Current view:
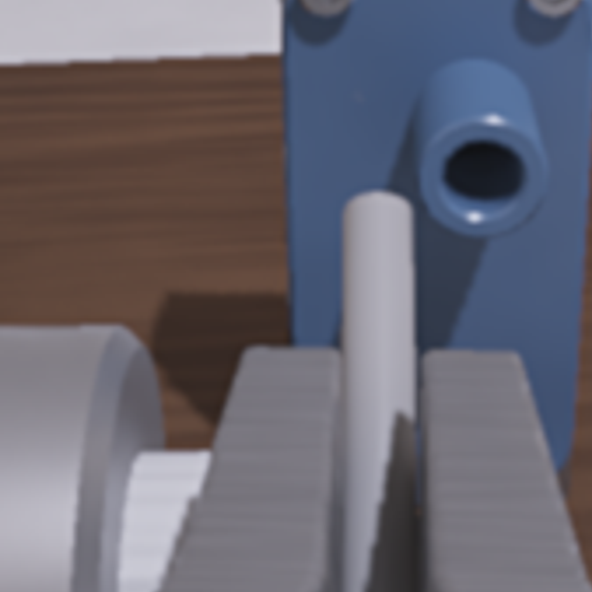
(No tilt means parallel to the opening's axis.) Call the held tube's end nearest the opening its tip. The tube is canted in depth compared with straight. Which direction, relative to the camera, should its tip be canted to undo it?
Away from the camera
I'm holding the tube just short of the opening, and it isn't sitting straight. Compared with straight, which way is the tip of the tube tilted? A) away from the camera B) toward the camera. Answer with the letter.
B
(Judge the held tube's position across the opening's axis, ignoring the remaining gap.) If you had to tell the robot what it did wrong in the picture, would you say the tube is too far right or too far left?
I'd say it's too far left.
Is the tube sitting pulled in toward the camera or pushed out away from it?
Pulled in toward the camera, 2.8 mm.
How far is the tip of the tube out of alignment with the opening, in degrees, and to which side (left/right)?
2 degrees, right
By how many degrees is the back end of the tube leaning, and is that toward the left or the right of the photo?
2°, toward the left.
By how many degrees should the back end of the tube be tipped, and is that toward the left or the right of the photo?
2°, toward the right.
